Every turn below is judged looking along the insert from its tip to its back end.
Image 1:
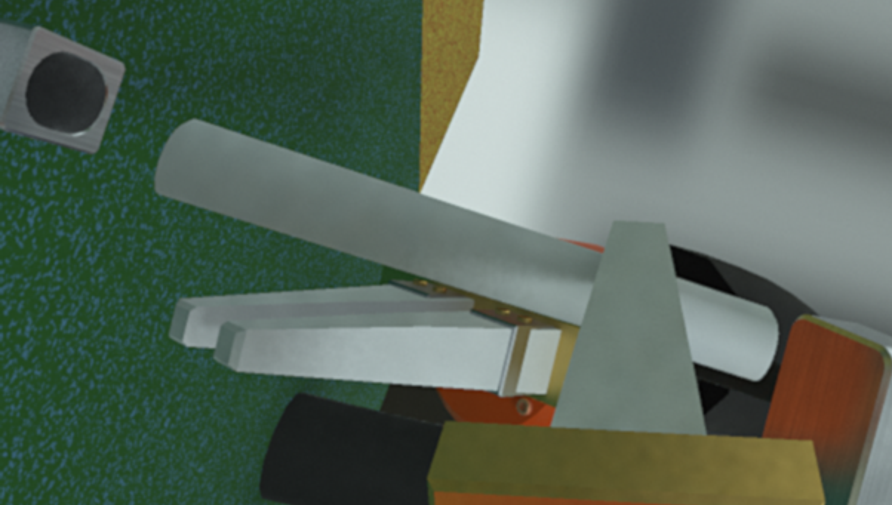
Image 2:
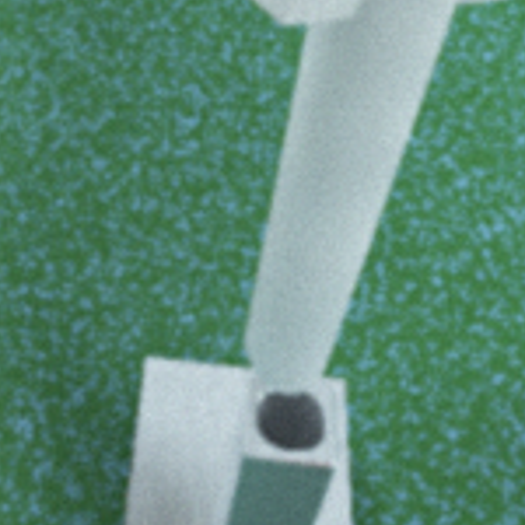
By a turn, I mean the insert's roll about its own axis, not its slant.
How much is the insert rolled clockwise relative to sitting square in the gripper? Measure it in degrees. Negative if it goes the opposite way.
-11
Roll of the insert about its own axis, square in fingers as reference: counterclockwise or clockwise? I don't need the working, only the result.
Counterclockwise
